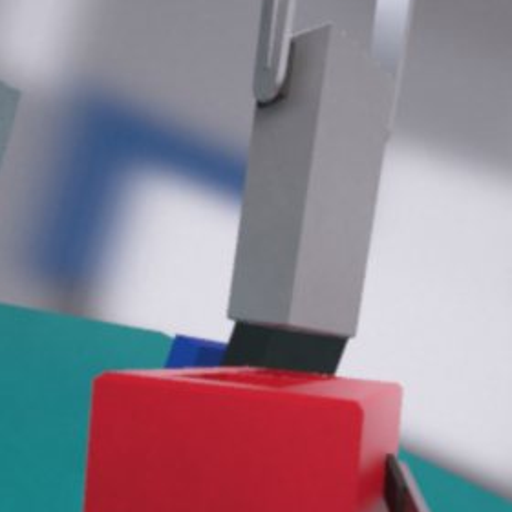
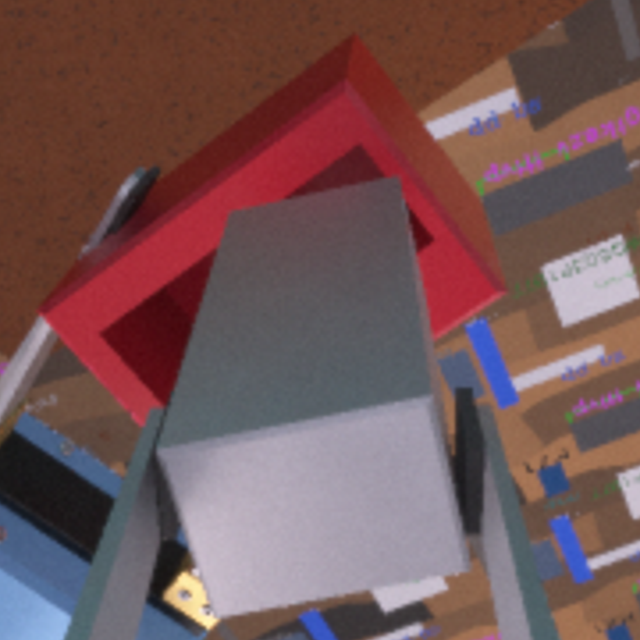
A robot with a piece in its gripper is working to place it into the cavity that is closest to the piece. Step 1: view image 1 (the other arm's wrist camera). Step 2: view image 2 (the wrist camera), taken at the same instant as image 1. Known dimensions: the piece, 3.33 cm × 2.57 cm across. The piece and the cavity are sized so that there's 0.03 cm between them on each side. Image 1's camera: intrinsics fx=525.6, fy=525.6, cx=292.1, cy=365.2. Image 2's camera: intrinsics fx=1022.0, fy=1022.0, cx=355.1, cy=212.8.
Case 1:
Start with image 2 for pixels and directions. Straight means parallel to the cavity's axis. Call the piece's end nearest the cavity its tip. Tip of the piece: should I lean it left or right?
Right.

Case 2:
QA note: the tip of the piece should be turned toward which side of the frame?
Right

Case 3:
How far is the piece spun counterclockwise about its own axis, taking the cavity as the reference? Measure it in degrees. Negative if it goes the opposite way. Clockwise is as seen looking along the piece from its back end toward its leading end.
-24

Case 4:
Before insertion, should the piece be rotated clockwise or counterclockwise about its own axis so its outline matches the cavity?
Counterclockwise

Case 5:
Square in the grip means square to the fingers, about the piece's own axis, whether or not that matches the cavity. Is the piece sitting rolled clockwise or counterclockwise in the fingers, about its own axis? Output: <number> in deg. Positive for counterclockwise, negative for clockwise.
12

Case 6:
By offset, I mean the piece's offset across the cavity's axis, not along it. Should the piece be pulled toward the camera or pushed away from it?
pushed

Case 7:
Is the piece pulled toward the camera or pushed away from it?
pulled

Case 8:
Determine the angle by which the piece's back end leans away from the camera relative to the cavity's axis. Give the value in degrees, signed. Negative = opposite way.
2
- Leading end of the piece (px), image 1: (292, 329)
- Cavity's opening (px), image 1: (292, 374)
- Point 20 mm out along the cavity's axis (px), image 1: (298, 310)
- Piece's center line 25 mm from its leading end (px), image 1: (304, 249)
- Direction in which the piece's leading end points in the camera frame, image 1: [-0.14, 0.99, 0.05]
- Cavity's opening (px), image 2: (333, 238)
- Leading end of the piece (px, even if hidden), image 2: (329, 252)
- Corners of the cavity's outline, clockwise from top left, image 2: (231, 236), (359, 142), (435, 240), (307, 329)
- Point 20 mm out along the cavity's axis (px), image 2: (328, 273)
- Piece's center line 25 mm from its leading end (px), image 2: (326, 307)
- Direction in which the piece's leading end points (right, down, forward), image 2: [-0.01, -0.35, 0.94]
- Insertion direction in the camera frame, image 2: [0.03, -0.31, 0.95]
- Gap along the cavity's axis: 14.2 mm
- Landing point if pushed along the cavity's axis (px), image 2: (332, 229)
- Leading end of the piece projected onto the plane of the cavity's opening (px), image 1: (288, 374)

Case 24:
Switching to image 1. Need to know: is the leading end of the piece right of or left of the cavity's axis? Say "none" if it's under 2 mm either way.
none

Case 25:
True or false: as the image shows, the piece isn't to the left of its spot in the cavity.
False
